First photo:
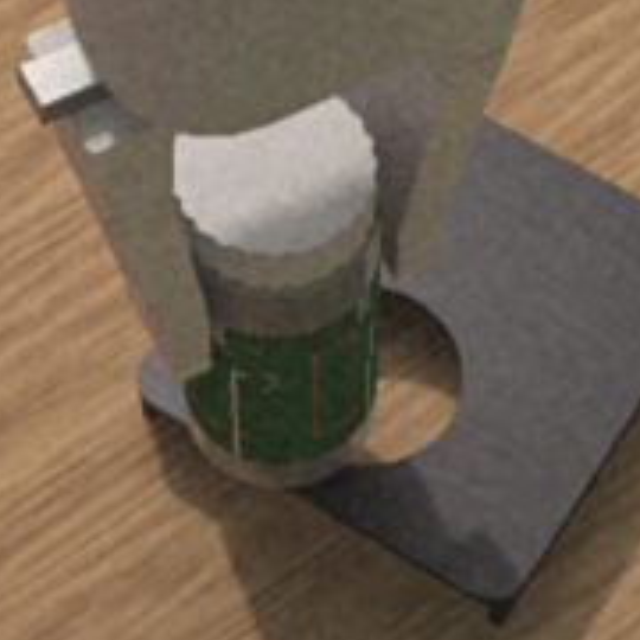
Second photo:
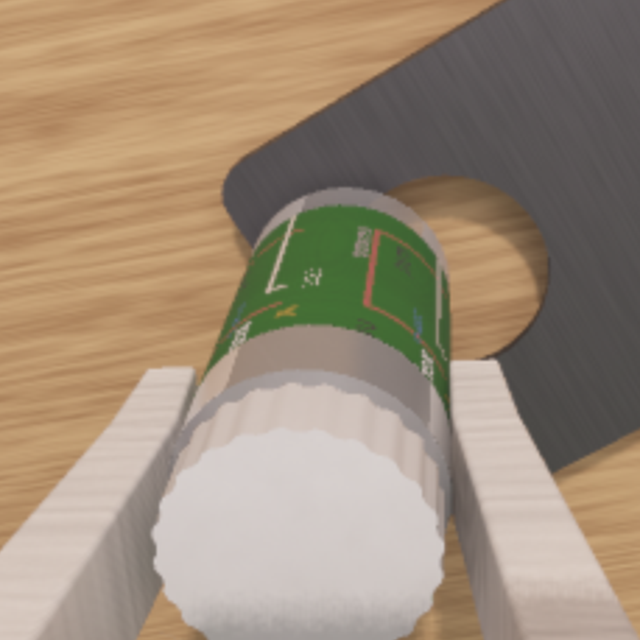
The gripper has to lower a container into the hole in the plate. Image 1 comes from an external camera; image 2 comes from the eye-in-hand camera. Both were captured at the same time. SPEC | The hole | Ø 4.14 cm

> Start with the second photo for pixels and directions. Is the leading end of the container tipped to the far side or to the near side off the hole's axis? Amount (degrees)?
0 degrees
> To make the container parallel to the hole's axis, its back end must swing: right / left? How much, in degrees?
1 degree right
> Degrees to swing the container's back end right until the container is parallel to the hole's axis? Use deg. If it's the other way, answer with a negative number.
1
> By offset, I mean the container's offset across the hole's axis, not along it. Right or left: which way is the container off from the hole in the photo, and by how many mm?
Left, 18.5 mm
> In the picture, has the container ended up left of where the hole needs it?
Yes
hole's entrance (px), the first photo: (362, 373)
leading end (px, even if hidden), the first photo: (280, 404)
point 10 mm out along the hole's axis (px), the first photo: (362, 349)
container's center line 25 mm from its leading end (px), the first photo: (278, 346)
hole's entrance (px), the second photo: (445, 276)
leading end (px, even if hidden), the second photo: (350, 280)
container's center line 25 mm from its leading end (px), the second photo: (340, 332)
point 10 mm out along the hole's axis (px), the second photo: (446, 295)
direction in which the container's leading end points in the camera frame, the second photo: [0.00, -0.44, 0.90]
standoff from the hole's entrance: 2.0 mm
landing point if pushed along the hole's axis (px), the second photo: (351, 276)
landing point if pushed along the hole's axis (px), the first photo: (280, 408)
